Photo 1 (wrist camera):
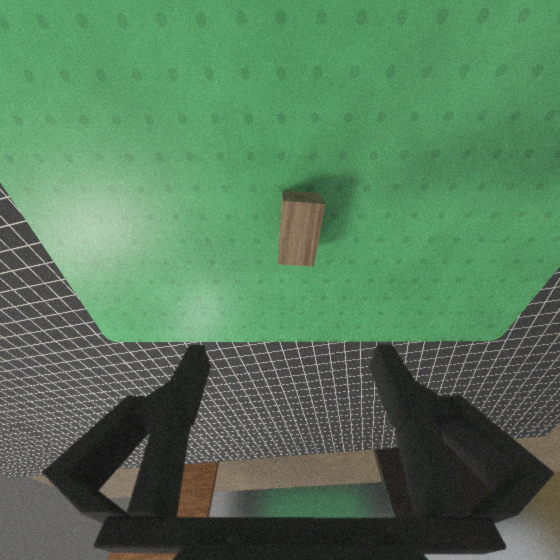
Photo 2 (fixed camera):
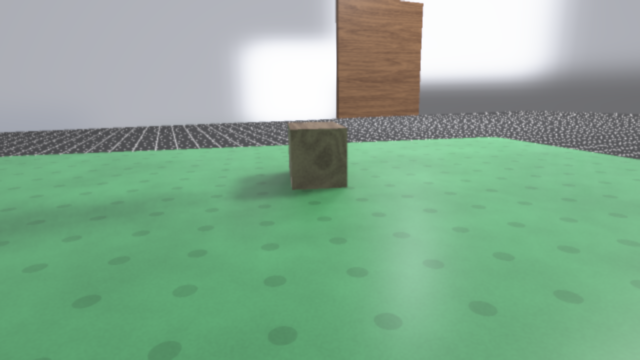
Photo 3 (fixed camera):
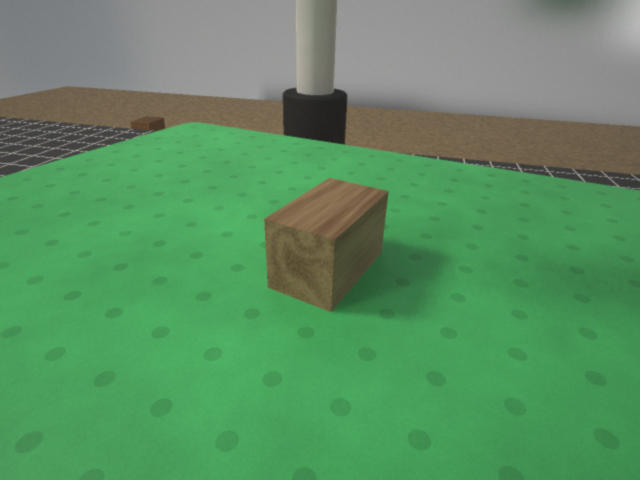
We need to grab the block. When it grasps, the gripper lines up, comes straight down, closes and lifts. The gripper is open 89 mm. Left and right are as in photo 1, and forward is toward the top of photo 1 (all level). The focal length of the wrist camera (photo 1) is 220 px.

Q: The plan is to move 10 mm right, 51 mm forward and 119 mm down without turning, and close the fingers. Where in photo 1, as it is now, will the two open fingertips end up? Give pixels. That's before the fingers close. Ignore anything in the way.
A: (246, 200) and (351, 199)

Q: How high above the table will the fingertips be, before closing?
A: 21 mm

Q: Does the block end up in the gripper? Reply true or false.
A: true

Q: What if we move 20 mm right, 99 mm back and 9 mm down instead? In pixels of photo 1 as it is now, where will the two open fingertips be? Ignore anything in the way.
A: (257, 422) and (365, 422)

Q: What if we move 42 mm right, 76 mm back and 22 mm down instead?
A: (283, 392) and (392, 391)

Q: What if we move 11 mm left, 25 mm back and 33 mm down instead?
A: (211, 339) and (334, 339)

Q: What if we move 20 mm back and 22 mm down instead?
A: (222, 347) and (354, 346)

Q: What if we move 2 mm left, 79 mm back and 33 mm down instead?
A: (233, 380) and (335, 380)

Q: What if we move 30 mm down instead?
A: (220, 317) and (356, 317)

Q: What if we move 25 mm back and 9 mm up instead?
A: (211, 397) and (367, 397)

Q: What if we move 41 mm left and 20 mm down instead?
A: (150, 328) and (294, 327)
